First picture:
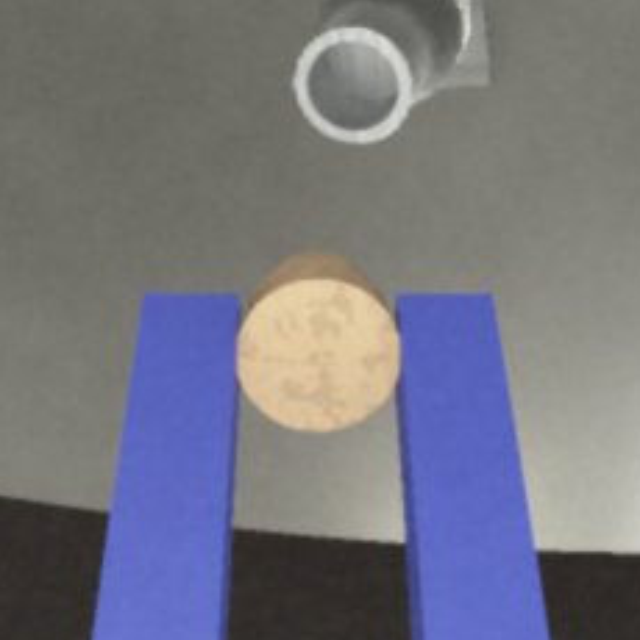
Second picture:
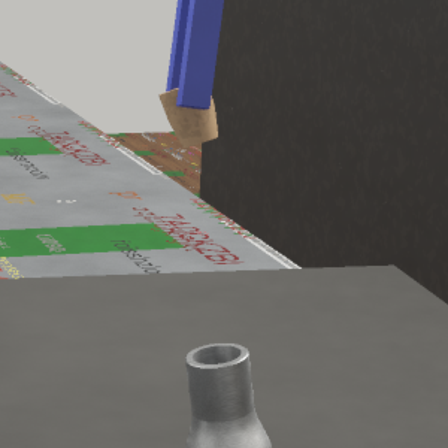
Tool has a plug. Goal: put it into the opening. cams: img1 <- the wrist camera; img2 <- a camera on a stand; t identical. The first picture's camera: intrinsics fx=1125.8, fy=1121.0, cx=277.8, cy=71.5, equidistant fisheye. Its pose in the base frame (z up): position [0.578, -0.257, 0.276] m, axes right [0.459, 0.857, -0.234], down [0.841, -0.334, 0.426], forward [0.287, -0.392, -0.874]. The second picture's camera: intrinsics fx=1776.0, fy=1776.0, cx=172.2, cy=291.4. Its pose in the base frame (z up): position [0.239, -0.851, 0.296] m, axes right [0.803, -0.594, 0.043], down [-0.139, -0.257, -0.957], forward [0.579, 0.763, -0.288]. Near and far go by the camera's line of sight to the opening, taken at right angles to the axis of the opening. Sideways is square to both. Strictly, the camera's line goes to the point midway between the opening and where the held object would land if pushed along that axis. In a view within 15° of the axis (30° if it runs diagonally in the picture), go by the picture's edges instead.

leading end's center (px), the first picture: [316, 298]
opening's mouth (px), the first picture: [352, 86]
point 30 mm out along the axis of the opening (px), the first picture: [320, 133]
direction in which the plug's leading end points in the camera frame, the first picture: [0.02, -0.12, 0.99]
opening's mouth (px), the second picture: [216, 354]
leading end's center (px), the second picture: [200, 142]
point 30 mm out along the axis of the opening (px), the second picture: [208, 283]
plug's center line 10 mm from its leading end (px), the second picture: [192, 117]
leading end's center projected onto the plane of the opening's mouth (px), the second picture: [223, 342]
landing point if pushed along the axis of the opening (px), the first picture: [408, 114]

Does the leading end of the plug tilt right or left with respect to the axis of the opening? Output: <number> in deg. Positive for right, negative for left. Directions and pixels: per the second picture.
11.8

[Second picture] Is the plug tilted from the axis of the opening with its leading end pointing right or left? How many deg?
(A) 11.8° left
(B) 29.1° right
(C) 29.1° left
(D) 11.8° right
D

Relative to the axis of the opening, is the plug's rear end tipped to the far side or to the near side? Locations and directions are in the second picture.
far side

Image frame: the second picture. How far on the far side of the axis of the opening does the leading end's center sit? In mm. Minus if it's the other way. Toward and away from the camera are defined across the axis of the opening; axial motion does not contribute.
12.4

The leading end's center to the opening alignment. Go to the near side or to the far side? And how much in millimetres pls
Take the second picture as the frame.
near side, 12.4 mm

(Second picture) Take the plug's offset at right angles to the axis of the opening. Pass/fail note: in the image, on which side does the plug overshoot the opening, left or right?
Right

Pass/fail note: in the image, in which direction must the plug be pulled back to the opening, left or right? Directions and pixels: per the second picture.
Left
